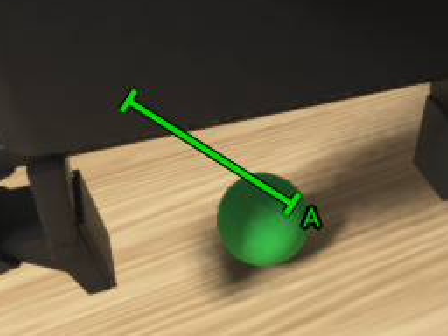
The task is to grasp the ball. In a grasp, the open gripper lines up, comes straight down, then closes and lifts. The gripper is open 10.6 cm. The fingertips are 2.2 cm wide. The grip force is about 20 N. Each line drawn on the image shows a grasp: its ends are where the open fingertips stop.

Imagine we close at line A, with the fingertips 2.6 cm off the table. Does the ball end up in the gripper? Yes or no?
No
